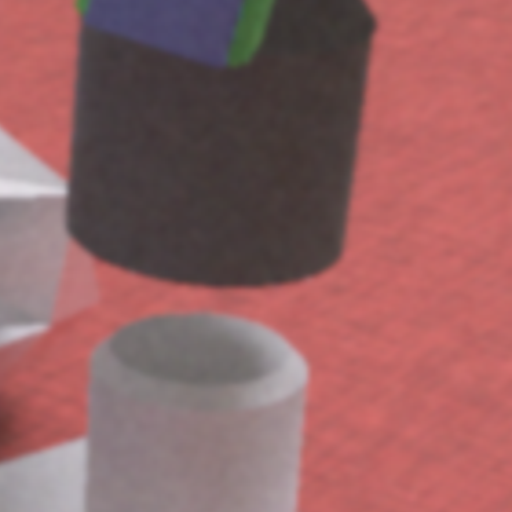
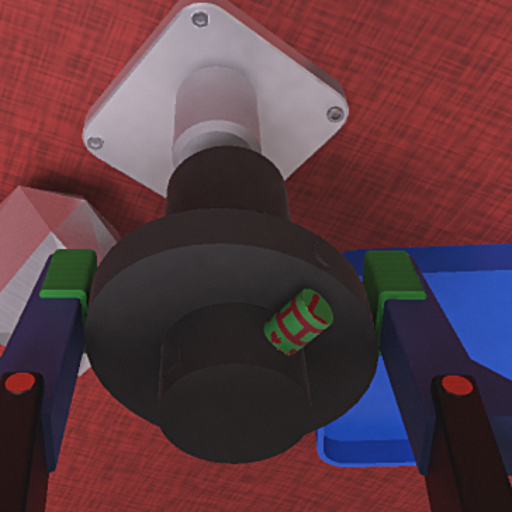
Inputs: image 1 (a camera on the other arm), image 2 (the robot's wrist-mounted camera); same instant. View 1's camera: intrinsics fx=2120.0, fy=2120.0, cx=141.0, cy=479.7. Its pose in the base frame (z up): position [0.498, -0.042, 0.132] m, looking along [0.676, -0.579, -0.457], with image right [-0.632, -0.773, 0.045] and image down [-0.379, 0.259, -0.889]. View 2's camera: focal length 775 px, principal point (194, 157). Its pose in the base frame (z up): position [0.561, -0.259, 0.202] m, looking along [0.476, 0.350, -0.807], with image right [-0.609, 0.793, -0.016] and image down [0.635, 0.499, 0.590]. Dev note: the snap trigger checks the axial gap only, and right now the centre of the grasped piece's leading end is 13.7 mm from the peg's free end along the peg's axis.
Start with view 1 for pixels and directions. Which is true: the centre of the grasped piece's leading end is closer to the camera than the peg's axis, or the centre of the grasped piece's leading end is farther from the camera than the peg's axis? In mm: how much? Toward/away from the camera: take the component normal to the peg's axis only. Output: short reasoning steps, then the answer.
View 1: leading end at (204, 234), peg at (199, 347)
View 2: leading end at (226, 195), peg at (217, 162)
Let g be the gap along the axis, d the offset away from view 1's camera, and s the offset to the right in view 1
s ≈ -0.3 mm
In view 1 it looks 11.7 mm out along the axis: 0.92 g + 0.4 d = 11.7
In view 2 it looks 2.1 mm across the axis (right is positive): -0.99 d - 0.15 s = 2.1
Solving: g = 13.6 mm, d = -2.1 mm
Answer: Closer, 2.1 mm
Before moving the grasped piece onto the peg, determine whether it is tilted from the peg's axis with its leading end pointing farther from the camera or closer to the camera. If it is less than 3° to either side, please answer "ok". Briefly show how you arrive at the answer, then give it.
If it were straight, the grasped piece would be seen about 70° from end-on
It's seen about 69° from end-on
Its back end leans 70 - 69 = 1° closer to the camera, so its leading end points farther from the camera
Answer: ok
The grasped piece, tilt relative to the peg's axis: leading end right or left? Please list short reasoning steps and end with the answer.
Leading end at (204, 234)
10 mm back along its center line: (214, 142)
If it were straight, that would be at (210, 142)
The difference has a component of 4.0 px right
At about 9.84 px/mm, that's 4.0 / 9.84 = 0.4 mm
Its back end leans asin(0.4 / 10) = 2° that way, so its leading end points left
Answer: Left
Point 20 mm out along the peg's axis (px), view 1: (210, 169)
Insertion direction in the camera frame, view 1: [-0.04, 0.89, 0.46]
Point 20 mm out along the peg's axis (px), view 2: (217, 212)
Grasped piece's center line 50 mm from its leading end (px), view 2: (232, 350)
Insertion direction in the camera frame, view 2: [0.02, -0.59, 0.81]
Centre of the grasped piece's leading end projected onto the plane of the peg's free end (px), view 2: (225, 161)
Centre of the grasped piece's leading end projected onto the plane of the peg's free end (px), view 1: (196, 355)
